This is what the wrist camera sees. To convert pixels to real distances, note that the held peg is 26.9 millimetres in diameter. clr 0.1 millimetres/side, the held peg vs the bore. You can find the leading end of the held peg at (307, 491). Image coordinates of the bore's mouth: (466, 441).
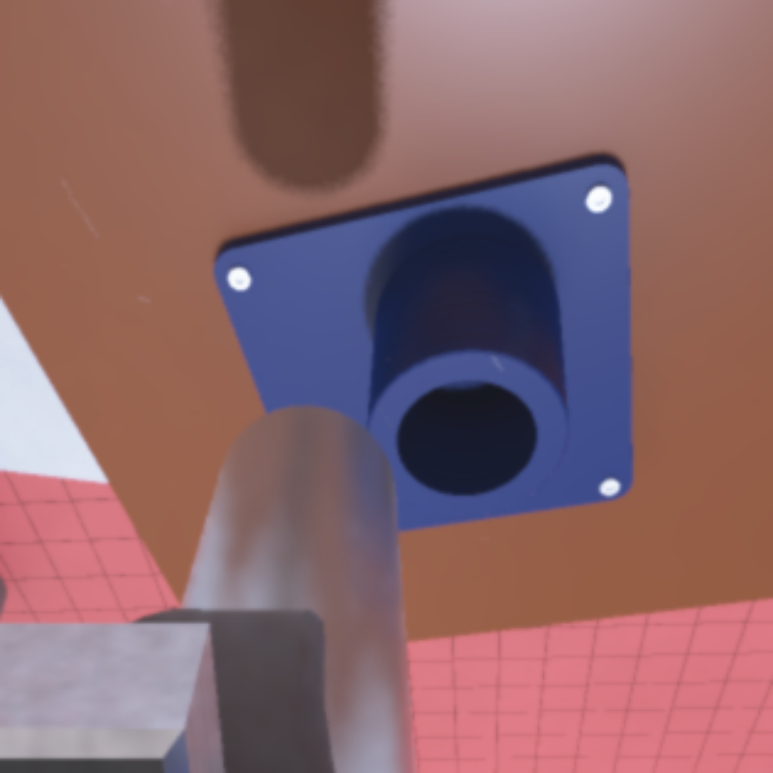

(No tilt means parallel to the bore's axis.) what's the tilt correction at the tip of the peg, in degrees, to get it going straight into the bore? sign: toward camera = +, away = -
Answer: +21°
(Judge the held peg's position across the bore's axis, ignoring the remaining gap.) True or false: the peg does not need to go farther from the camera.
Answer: False
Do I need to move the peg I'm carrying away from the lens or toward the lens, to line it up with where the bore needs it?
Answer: I need to move it away from the lens.
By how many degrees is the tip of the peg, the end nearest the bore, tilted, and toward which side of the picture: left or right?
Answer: 3° to the left
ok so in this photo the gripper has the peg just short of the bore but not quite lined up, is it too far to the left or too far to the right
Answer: too far to the left
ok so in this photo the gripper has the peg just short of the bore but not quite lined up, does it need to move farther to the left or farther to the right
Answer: farther to the right
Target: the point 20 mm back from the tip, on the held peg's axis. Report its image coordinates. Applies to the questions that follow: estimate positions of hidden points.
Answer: (301, 547)
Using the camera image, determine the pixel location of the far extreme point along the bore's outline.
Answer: (459, 495)
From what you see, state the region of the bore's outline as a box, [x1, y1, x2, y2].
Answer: [396, 380, 537, 495]
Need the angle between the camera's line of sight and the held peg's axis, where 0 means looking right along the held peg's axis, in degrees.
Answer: 22 deg
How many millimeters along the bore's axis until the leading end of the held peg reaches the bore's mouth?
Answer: 41 mm
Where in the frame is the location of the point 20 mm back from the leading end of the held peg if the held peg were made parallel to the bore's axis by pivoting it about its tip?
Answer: (296, 589)
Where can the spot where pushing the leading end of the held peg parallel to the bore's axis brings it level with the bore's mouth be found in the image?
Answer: (326, 326)
